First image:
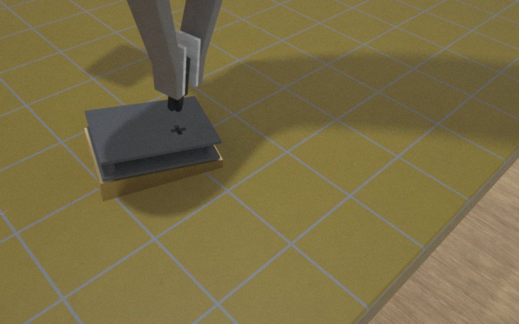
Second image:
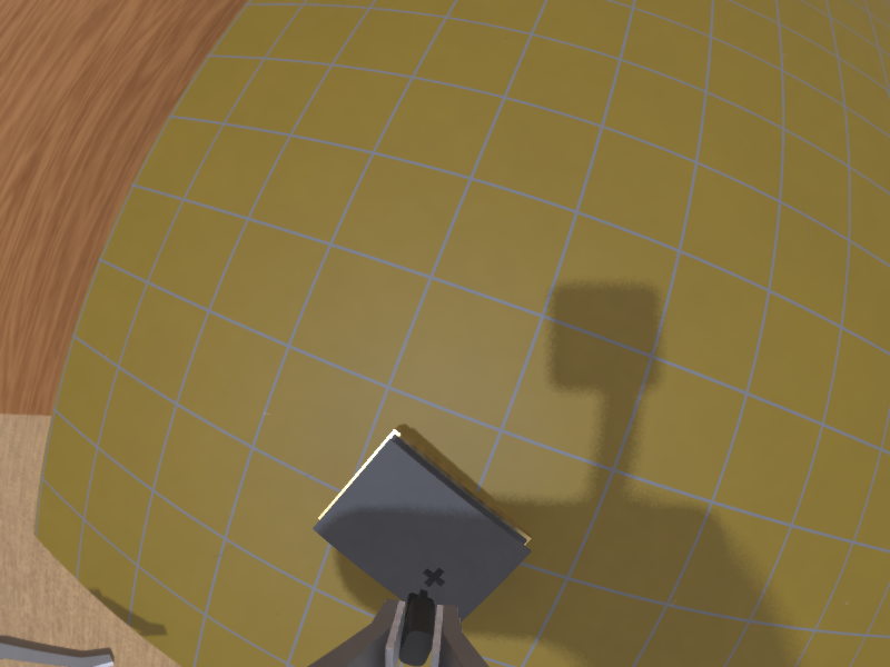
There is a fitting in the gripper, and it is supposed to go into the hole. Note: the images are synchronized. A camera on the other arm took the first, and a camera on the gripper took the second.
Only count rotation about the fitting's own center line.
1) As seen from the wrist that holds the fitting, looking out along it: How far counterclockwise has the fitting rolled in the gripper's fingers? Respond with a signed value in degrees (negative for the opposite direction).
-15
